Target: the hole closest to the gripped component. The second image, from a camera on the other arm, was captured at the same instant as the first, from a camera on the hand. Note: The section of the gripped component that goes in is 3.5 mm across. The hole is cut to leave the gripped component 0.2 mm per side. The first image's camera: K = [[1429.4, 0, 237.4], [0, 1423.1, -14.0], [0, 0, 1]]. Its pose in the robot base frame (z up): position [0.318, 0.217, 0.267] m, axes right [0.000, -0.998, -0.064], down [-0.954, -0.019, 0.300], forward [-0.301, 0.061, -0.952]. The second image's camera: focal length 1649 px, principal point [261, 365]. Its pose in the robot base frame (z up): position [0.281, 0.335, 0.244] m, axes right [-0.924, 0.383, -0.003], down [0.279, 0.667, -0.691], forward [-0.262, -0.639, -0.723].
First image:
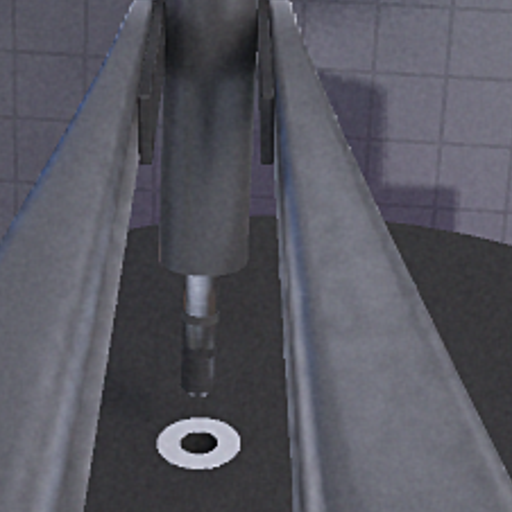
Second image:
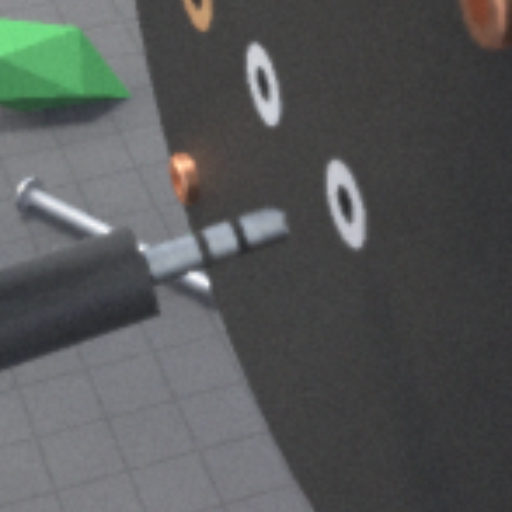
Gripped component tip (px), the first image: [197, 390]
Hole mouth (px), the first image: [198, 443]
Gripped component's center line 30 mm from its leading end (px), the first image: [208, 102]
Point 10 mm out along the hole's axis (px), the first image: [197, 357]
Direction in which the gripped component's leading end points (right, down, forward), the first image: [-0.04, 0.98, 0.19]
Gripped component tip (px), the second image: [284, 220]
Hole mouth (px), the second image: [345, 204]
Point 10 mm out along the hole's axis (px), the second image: [246, 232]
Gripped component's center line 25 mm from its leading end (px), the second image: [27, 310]
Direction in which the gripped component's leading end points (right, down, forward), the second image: [0.93, -0.34, 0.16]
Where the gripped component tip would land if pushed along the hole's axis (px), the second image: [346, 203]
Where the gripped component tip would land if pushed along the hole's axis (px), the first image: [198, 443]

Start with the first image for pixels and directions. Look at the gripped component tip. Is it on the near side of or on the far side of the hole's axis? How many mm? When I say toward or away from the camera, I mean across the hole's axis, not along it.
Near side, 0.1 mm

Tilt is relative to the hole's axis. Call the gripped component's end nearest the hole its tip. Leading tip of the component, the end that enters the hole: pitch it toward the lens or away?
Away

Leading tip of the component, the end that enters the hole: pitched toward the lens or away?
Toward the lens

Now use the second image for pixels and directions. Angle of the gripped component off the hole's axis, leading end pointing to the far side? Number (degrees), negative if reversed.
-6

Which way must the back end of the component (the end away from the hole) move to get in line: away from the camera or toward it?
Toward it
